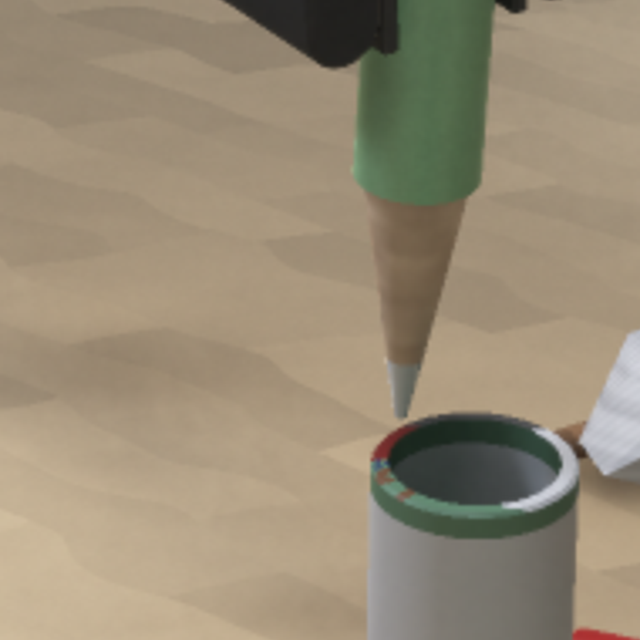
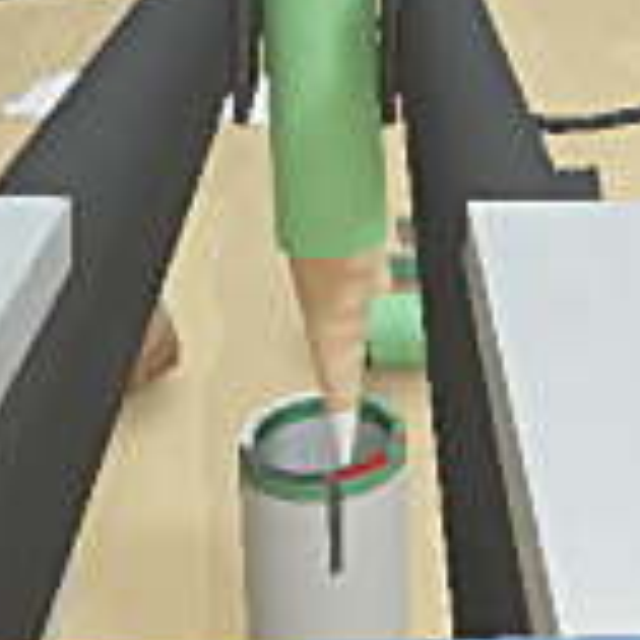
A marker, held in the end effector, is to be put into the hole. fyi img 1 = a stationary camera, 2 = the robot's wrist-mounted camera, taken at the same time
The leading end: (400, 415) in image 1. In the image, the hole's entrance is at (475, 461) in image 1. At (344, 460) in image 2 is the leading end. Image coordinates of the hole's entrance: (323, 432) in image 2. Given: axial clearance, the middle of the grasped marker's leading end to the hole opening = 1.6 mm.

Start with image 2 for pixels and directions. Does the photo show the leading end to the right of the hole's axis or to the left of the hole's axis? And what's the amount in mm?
2 mm right
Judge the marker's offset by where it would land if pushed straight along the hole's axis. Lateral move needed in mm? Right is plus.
-2 mm
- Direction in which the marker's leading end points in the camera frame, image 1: [-0.06, 0.94, 0.35]
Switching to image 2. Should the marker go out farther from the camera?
Yes
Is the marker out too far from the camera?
No
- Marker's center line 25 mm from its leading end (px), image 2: (333, 251)
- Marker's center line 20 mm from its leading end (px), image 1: (413, 235)
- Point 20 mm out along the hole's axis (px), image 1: (480, 278)
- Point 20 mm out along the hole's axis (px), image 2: (318, 276)
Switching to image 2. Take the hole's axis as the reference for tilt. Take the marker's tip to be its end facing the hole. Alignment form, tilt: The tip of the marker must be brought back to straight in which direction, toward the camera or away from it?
The tip must be brought back 2° away from the camera.
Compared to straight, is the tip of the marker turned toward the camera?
Yes
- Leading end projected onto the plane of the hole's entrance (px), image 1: (400, 430)
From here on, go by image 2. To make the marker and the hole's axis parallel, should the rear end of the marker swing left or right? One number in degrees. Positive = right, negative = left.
1
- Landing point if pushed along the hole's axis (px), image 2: (345, 473)
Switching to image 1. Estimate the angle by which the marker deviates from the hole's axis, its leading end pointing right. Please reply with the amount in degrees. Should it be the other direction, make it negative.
-2
